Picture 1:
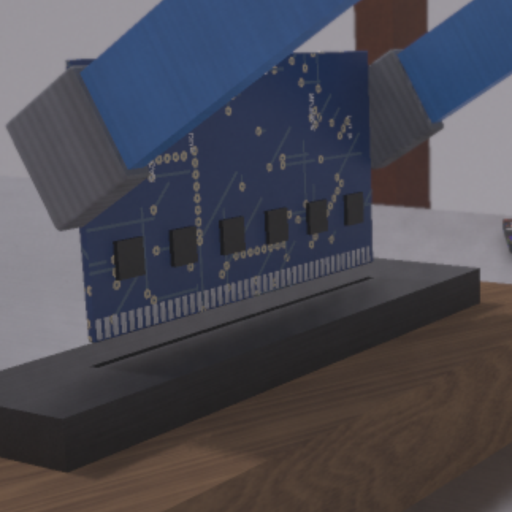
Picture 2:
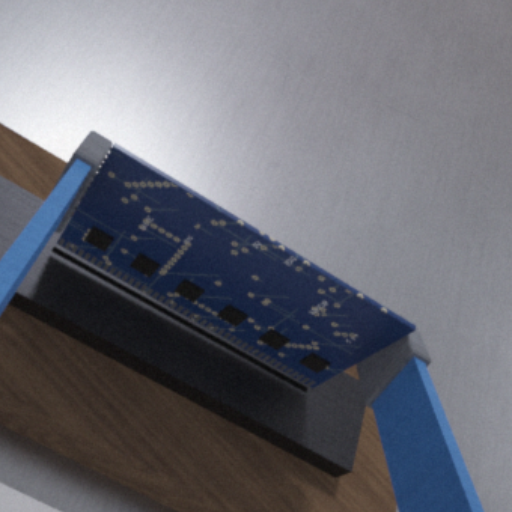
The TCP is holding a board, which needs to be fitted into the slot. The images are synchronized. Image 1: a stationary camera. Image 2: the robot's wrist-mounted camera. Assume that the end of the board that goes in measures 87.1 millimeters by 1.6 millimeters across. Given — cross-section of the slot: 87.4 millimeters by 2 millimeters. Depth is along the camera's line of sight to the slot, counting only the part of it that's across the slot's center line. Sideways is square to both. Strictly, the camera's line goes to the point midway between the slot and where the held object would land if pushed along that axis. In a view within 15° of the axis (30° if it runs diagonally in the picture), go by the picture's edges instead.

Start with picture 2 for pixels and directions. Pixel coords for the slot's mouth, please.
(185, 322)
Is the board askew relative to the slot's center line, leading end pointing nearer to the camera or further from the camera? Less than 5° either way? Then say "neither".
neither
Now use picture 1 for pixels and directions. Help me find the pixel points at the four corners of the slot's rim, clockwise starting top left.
(96, 364), (363, 278), (370, 278), (105, 365)
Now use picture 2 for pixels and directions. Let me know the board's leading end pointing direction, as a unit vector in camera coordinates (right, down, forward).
[-0.45, 0.43, 0.78]
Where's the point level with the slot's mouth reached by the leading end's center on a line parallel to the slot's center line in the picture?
(185, 322)
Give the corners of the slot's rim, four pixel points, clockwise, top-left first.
(59, 249), (303, 385), (301, 390), (56, 254)
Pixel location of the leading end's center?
(190, 317)
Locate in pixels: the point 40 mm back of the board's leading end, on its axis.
(257, 255)
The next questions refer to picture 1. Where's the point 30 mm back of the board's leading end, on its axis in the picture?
(244, 146)
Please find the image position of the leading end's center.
(251, 296)
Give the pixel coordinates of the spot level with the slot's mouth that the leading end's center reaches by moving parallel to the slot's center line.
(252, 315)
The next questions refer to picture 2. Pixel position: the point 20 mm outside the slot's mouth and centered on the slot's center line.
(214, 294)
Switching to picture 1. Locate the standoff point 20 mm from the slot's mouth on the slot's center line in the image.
(247, 217)
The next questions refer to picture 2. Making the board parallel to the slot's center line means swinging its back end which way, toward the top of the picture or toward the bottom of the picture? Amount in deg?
0°
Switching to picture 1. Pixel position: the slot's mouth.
(252, 315)
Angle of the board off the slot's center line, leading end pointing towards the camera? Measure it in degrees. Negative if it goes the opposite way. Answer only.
+1
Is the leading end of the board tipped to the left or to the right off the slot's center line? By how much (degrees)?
0°
